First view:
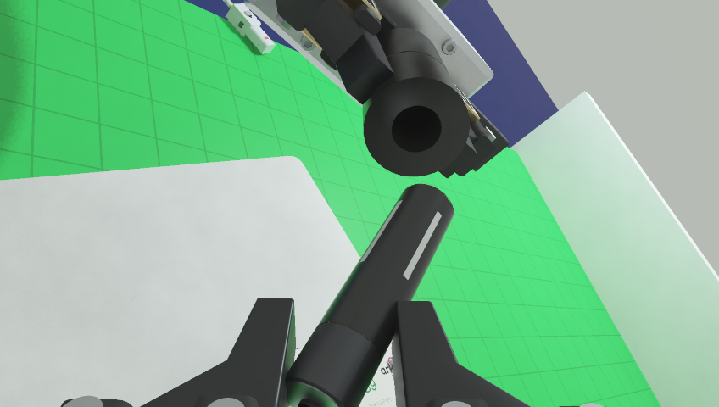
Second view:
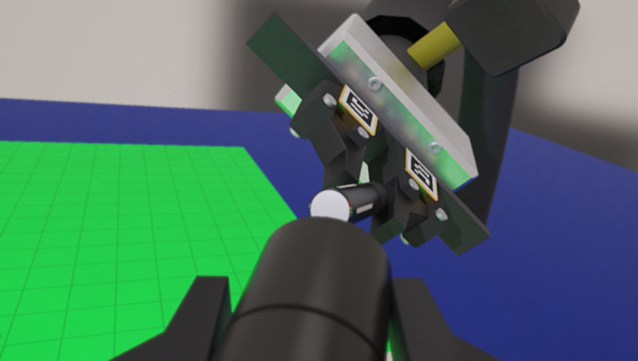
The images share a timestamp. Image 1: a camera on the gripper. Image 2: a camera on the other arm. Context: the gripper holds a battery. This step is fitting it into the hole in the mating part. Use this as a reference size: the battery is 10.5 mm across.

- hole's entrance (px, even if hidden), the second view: (325, 271)
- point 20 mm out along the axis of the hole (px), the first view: (427, 169)
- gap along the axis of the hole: 0.0256 m
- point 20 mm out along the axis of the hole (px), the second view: (340, 212)
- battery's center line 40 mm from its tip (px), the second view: (369, 198)
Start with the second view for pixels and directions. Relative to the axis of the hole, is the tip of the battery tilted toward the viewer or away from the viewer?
toward
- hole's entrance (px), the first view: (416, 129)
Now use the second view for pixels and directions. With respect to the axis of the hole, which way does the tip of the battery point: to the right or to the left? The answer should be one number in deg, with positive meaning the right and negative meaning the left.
-15
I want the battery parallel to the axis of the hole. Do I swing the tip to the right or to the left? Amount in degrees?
right, 15 deg
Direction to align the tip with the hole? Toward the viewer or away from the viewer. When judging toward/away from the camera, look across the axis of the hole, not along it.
toward
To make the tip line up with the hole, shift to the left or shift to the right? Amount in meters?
right, 0.0024 m
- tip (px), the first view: (427, 205)
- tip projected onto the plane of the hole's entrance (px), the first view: (414, 148)
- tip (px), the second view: (329, 210)
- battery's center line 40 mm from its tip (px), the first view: (327, 381)
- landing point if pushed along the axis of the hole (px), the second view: (308, 284)
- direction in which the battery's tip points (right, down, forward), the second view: [-0.33, 0.03, -0.94]
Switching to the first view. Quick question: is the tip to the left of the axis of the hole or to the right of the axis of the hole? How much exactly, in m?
left, 0.0016 m
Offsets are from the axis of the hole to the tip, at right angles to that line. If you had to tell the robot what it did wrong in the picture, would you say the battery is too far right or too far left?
I'd say it's too far left.
